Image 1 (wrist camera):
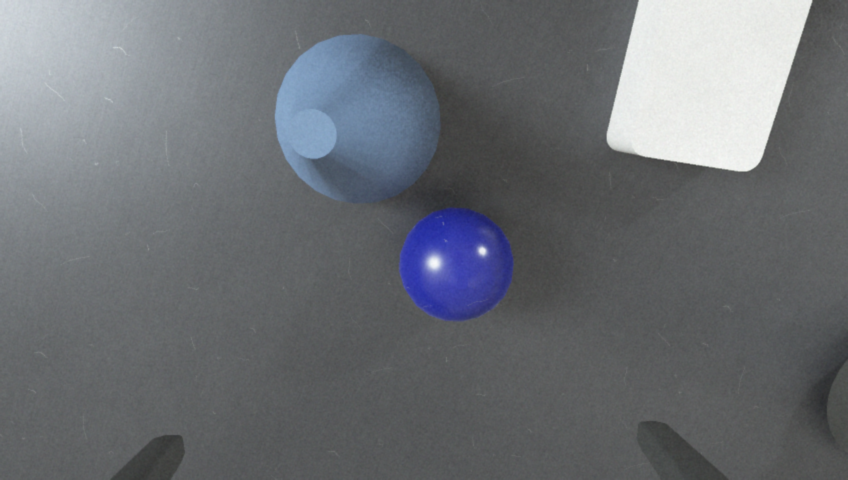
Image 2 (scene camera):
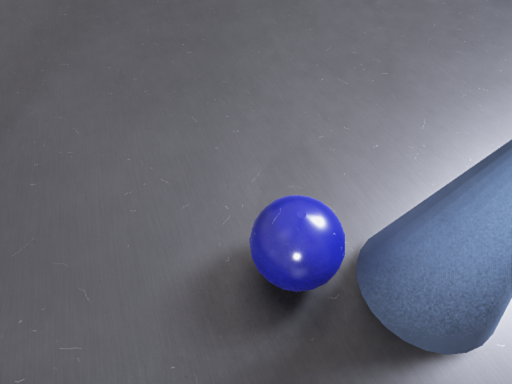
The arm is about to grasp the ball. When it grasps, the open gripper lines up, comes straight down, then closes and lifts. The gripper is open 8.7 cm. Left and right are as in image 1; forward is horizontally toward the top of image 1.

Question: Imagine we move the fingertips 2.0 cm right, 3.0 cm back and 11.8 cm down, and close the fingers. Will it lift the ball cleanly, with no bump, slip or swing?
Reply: No.

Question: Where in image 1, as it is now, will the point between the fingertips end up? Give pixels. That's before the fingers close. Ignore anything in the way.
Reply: (455, 322)

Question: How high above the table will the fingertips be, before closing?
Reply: 2.9 cm

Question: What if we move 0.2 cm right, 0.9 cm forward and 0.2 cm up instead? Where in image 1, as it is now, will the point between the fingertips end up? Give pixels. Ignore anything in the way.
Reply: (422, 403)

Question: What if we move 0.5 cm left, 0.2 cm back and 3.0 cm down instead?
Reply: (394, 369)
